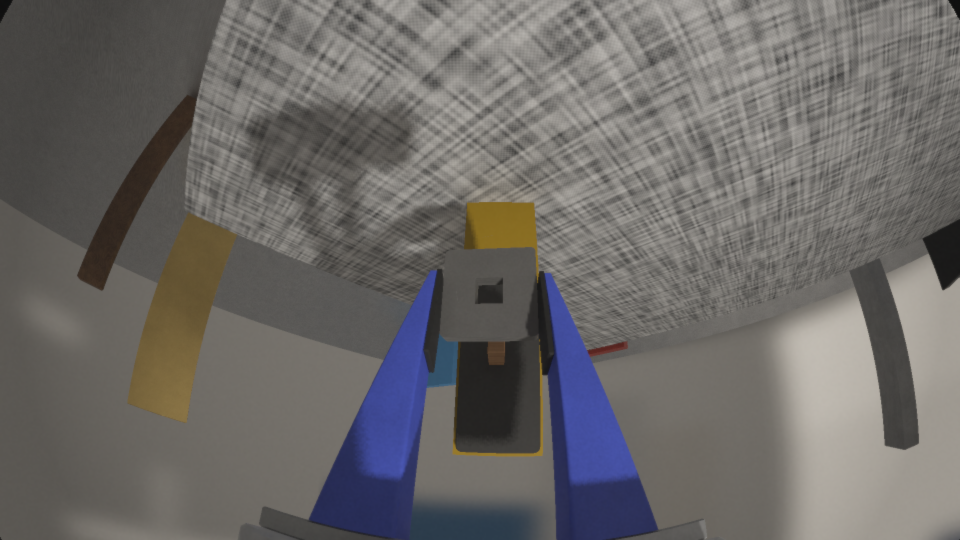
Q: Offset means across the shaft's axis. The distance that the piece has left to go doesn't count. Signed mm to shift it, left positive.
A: -2 mm
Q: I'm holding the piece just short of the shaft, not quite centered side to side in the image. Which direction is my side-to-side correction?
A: Rightward.
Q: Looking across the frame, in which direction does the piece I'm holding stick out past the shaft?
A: To the left.
